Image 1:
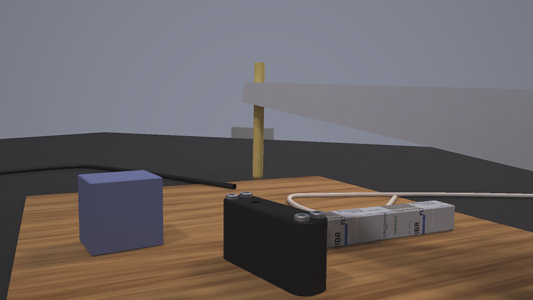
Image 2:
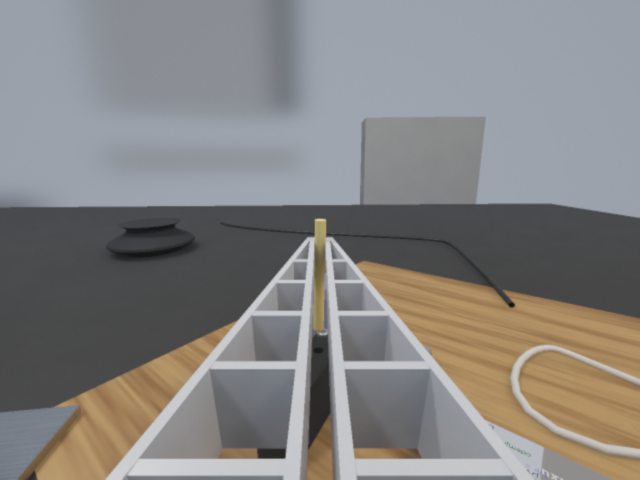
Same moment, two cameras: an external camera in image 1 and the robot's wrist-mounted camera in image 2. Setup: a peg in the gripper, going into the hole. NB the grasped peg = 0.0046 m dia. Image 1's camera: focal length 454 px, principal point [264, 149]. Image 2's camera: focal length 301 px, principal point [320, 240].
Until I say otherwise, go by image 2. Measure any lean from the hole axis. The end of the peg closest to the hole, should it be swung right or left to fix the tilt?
It should be swung right.
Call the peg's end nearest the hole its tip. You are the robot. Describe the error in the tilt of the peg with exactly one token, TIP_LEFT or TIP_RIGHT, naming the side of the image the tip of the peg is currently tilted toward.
TIP_LEFT
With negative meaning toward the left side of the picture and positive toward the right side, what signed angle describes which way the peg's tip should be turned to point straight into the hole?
+2°
